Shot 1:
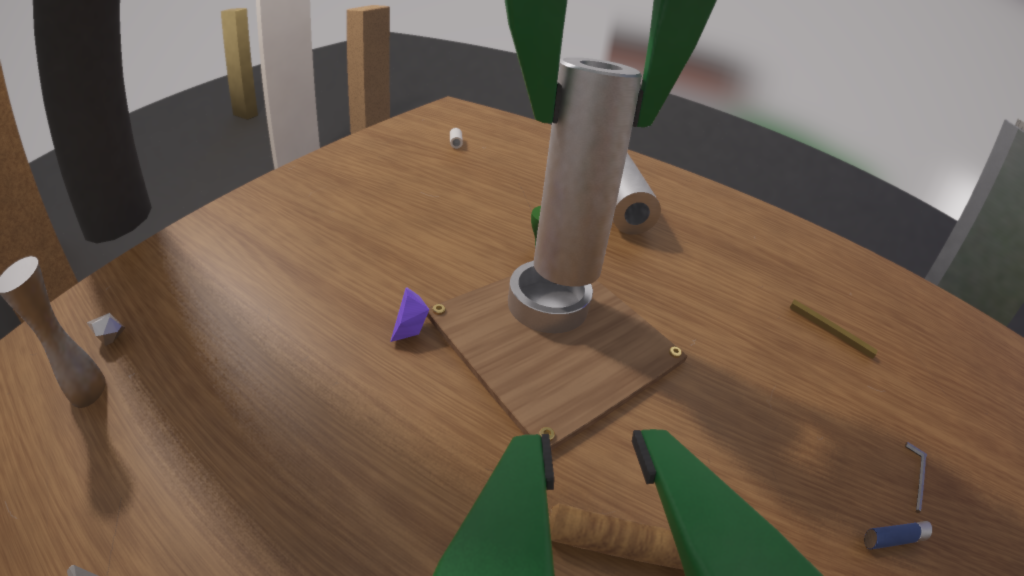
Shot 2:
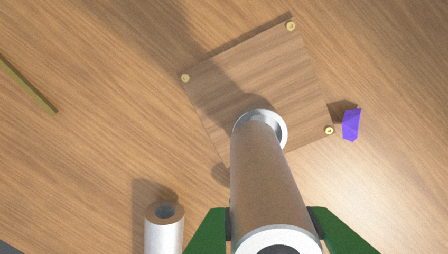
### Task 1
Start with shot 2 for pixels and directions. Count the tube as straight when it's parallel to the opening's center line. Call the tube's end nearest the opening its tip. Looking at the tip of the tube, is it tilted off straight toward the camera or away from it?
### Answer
Toward
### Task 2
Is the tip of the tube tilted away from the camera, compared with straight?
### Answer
No
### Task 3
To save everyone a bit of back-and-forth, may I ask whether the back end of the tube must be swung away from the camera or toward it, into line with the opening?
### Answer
Toward
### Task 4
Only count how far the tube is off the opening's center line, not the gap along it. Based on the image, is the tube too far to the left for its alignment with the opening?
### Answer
Yes
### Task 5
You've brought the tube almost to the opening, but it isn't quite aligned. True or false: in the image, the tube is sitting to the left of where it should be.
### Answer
True
